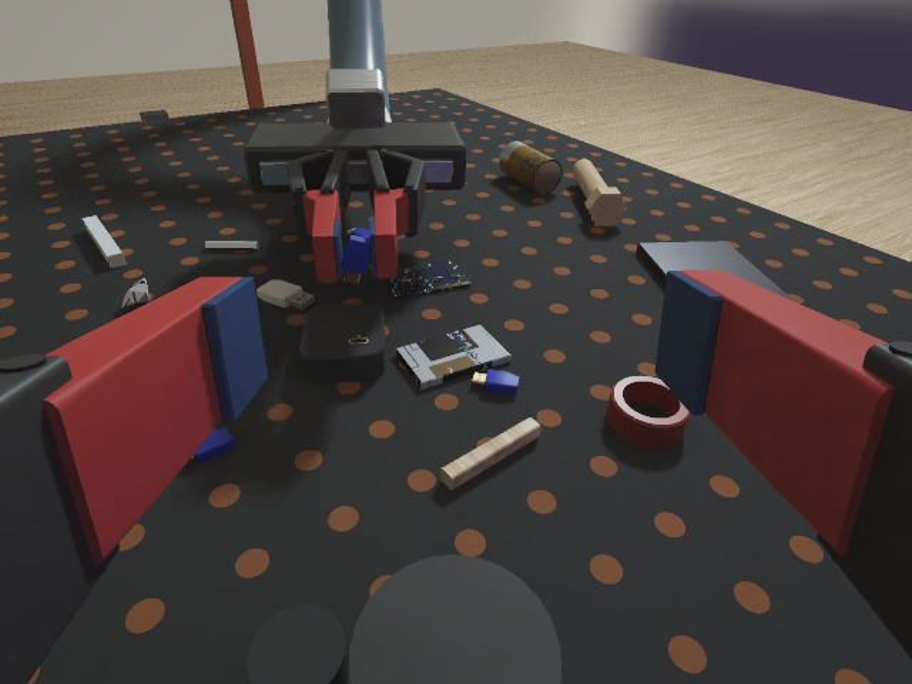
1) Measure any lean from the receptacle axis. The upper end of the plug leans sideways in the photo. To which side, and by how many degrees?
Right, 16°
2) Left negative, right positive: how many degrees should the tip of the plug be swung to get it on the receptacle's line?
16°
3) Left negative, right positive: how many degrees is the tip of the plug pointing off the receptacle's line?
-16°
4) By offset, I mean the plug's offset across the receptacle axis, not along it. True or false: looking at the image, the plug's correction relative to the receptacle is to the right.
True
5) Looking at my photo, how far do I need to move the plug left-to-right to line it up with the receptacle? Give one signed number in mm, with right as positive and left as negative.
+1 mm
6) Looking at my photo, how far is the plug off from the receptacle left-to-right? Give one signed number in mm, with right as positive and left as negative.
-1 mm
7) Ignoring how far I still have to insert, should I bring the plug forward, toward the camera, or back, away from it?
I should bring it forward.
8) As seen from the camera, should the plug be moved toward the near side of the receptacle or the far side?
near
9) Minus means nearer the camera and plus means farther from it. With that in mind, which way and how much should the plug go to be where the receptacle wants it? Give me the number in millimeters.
-4 mm
